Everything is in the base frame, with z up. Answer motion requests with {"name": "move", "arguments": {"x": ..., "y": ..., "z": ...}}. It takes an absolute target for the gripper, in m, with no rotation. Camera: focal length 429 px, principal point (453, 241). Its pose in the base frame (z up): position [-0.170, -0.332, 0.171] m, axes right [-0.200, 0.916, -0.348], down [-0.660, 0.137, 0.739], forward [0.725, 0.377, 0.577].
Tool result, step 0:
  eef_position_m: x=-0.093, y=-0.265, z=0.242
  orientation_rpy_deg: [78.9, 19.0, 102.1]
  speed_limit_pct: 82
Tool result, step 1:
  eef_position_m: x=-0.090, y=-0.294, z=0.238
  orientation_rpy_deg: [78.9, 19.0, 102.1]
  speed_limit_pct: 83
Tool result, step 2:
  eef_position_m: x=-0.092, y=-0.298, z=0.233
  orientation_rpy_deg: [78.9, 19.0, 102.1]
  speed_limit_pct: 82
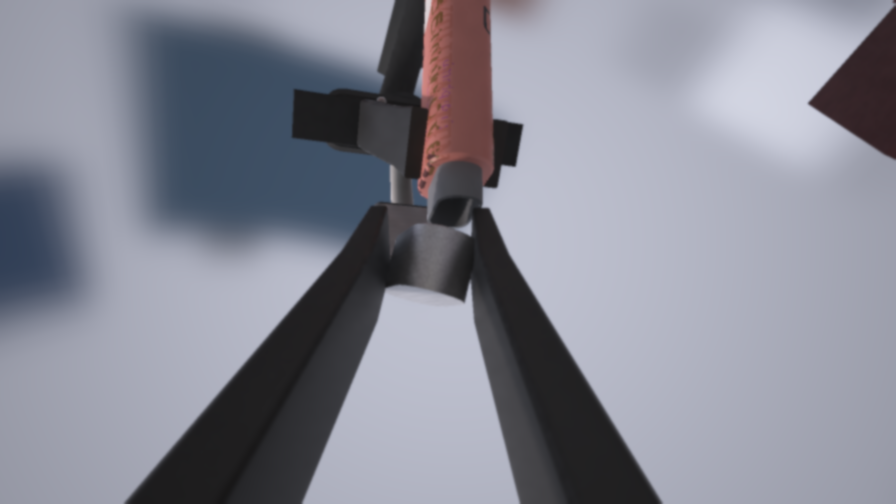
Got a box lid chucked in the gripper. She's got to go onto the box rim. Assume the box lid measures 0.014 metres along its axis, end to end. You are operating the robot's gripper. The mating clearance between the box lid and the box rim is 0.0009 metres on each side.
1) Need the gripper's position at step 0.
x=-0.093, y=-0.265, z=0.242
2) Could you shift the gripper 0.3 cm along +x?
{"name": "move", "arguments": {"x": -0.089, "y": -0.298, "z": 0.233}}
